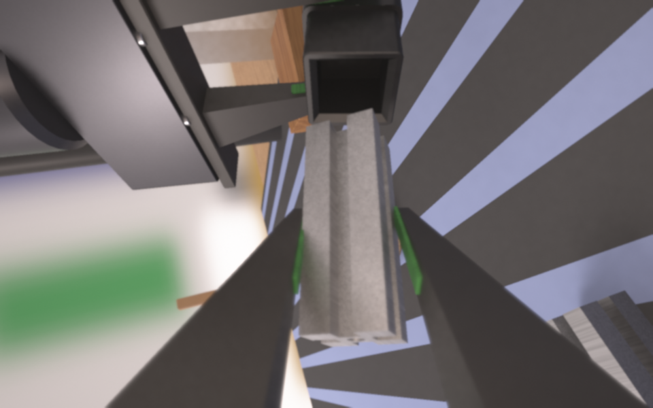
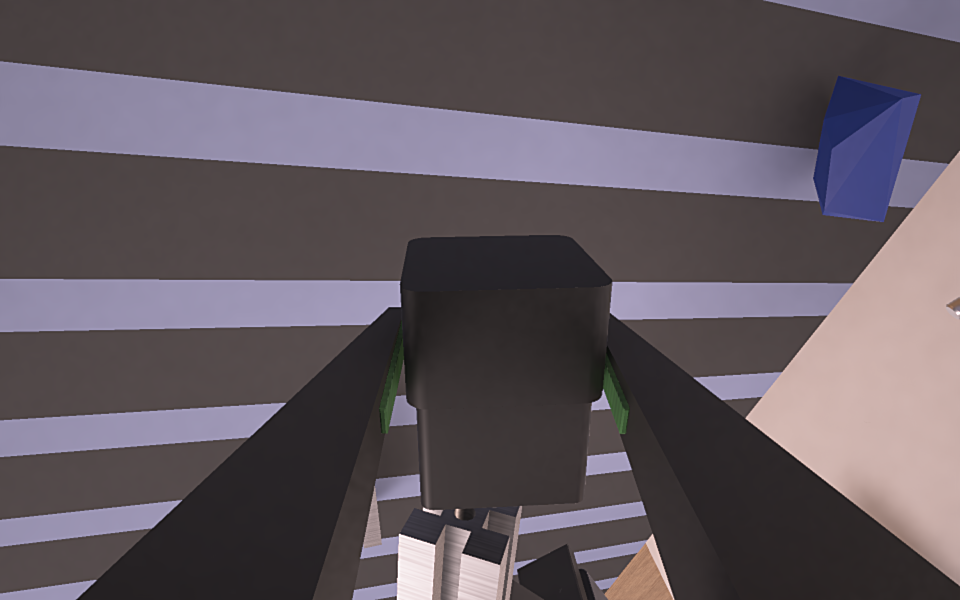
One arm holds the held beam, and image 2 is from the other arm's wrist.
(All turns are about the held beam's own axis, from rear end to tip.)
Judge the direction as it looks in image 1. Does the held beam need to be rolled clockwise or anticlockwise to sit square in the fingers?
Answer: Clockwise
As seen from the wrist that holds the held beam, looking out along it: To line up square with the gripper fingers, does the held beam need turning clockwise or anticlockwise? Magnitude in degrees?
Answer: Clockwise, 21°
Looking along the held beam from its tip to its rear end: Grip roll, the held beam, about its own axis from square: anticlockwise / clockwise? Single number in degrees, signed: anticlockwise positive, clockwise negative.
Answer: -21
